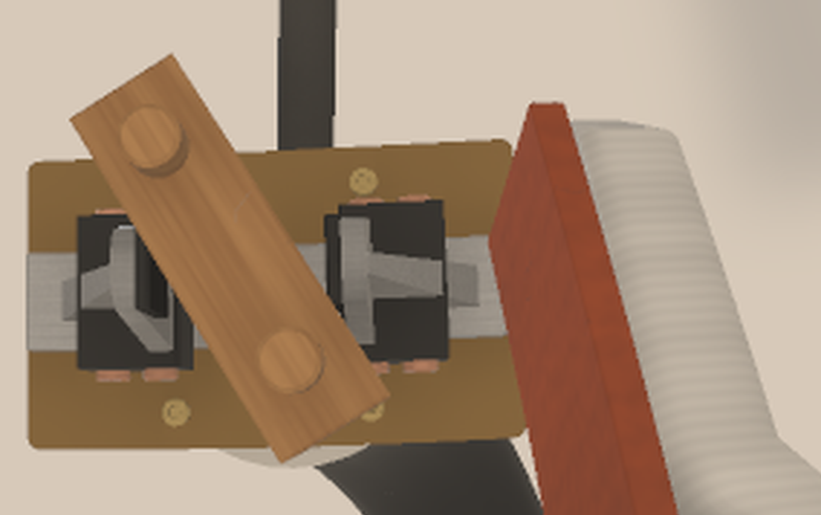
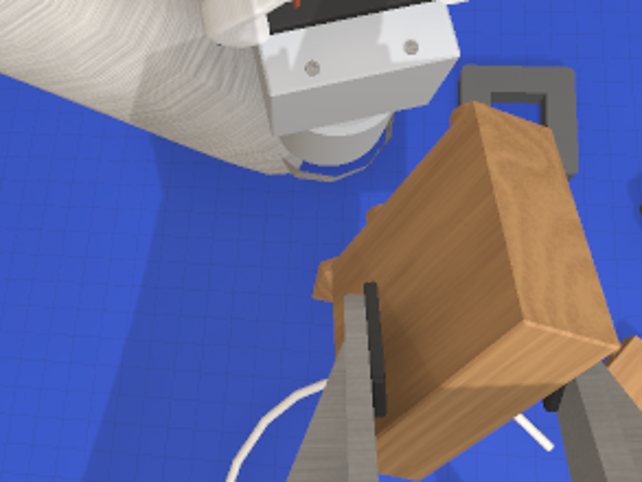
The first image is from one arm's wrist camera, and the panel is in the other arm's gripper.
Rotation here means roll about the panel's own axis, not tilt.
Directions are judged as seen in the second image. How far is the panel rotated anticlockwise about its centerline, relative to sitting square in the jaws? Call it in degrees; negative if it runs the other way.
-31

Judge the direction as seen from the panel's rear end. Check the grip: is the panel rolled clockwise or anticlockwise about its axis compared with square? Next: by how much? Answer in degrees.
31 deg clockwise

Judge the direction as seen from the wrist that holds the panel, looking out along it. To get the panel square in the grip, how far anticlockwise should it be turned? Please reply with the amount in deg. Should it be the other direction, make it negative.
+31
